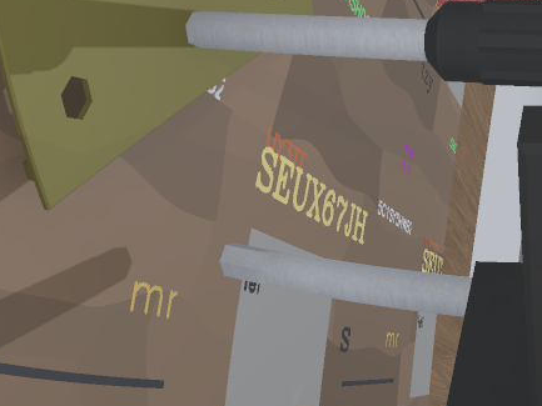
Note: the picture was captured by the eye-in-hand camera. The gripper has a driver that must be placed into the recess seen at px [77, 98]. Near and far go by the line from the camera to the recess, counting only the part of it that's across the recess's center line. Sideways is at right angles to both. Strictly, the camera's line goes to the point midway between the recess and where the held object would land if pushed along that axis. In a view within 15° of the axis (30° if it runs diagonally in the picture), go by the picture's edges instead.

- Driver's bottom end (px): [227, 258]
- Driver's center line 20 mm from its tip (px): [317, 276]
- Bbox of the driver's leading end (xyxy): [219, 245, 235, 272]
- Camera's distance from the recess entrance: 11.4 cm
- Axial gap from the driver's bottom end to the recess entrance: 8.9 mm
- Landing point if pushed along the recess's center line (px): [192, 250]
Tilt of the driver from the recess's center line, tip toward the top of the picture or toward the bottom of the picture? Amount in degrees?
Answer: 0 degrees
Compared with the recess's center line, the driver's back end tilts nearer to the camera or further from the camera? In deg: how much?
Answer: 0 degrees
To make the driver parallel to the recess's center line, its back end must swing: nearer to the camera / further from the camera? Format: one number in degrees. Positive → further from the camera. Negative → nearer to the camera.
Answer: 0
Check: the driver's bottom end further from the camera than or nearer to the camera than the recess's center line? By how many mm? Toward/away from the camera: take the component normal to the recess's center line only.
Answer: 38.5 mm further
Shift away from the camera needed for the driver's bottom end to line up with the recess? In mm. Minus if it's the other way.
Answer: -38.5
